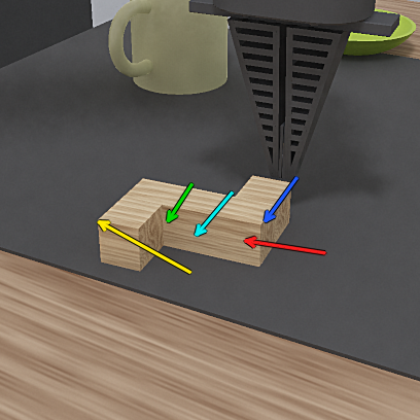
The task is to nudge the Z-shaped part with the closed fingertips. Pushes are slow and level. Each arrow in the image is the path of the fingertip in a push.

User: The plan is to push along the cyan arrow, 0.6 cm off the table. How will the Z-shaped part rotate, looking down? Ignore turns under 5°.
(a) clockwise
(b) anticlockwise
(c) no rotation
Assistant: c
